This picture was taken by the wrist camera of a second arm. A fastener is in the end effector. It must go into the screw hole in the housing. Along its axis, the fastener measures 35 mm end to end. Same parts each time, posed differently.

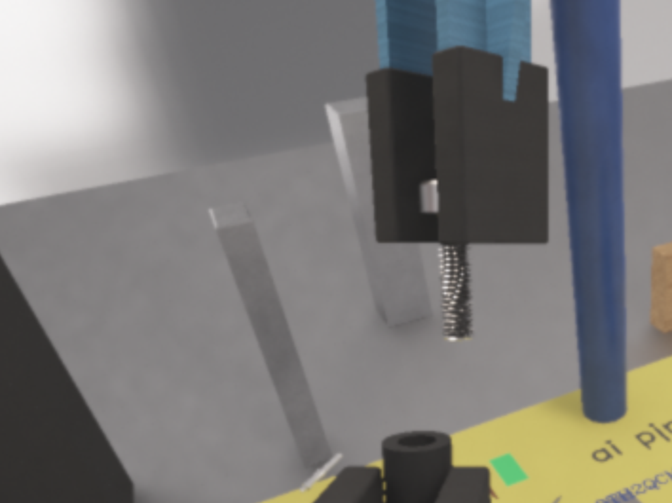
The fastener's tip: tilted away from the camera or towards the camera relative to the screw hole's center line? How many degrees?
0.0°
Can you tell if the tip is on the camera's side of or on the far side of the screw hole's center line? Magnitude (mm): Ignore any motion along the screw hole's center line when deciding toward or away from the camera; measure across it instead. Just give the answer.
4.4 mm to the far side
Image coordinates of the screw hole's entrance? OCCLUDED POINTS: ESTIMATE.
(416, 440)

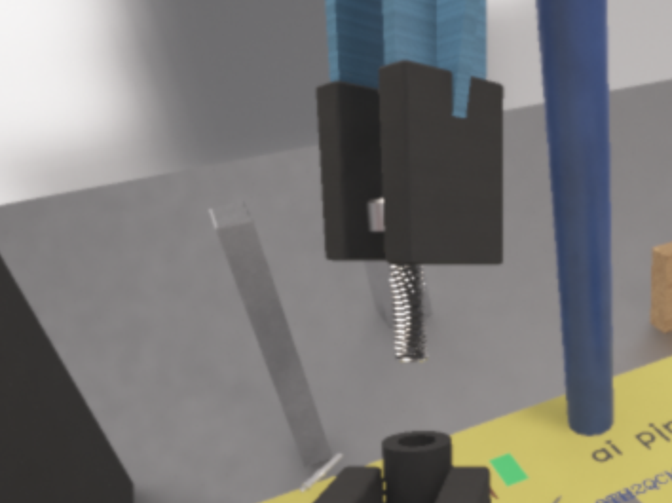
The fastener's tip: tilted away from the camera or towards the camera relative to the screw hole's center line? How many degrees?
0.1° towards
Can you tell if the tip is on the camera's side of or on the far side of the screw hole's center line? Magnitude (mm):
0.1 mm to the camera's side
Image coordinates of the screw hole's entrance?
(416, 440)

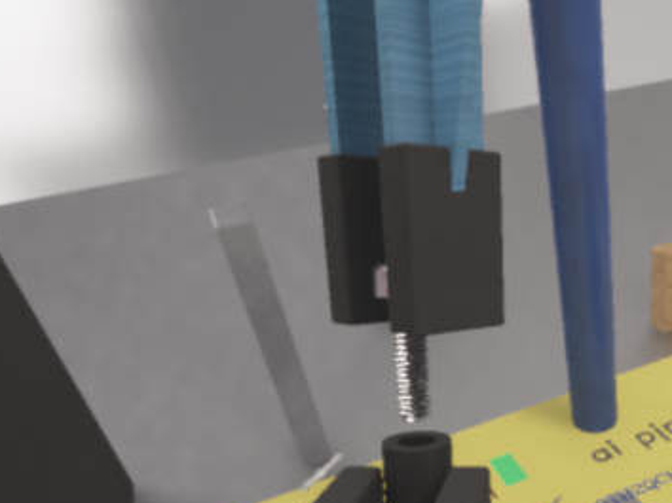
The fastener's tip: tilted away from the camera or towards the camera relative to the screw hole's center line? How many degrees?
0.0°
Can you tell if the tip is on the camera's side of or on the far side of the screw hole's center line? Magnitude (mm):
0.0 mm
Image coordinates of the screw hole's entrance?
(416, 440)

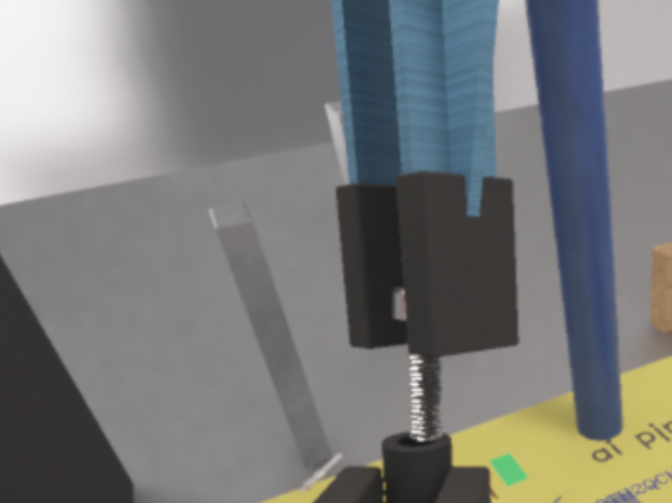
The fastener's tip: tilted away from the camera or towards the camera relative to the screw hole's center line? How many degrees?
0.8° towards
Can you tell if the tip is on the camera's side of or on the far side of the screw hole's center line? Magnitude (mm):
1.8 mm to the far side
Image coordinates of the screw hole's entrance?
(416, 440)

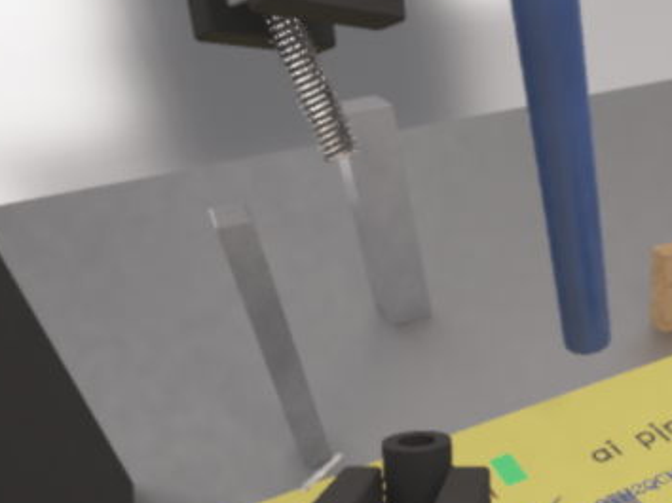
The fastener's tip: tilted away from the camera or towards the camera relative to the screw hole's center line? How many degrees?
15.6° away
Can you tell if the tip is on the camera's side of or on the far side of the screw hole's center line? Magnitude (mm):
7.9 mm to the camera's side
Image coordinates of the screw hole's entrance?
(416, 440)

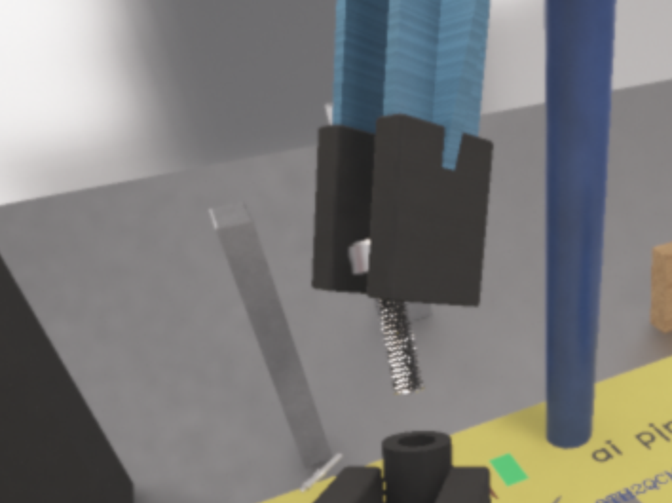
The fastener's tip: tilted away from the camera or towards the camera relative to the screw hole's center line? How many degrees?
5.0° towards
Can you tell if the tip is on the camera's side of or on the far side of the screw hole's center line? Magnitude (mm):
3.1 mm to the far side
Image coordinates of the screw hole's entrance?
(416, 440)

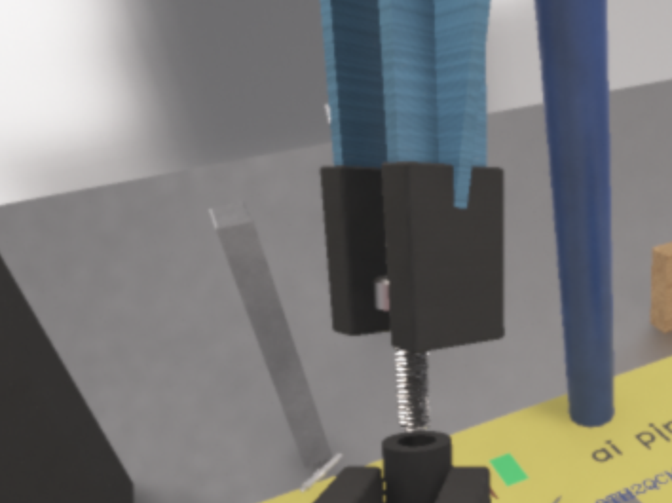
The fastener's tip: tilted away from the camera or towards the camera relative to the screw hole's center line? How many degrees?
2.0° away
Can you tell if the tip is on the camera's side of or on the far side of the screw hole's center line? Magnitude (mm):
1.4 mm to the far side
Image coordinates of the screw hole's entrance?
(416, 440)

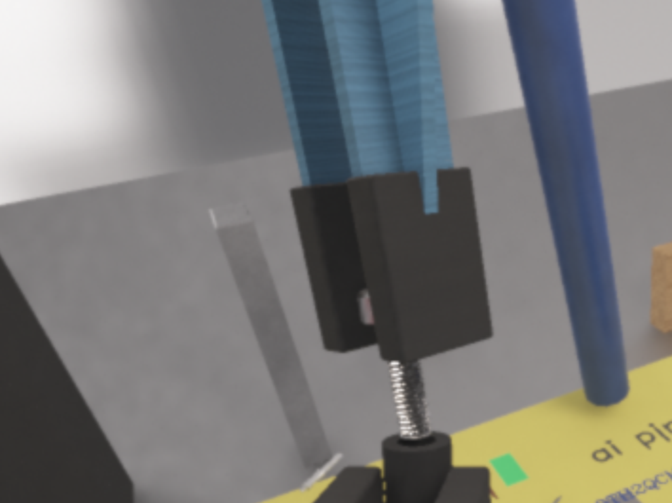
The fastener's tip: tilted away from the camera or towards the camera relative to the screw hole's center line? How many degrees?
2.3° away
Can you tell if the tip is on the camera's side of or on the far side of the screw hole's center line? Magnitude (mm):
1.7 mm to the far side
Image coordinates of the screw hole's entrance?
(416, 440)
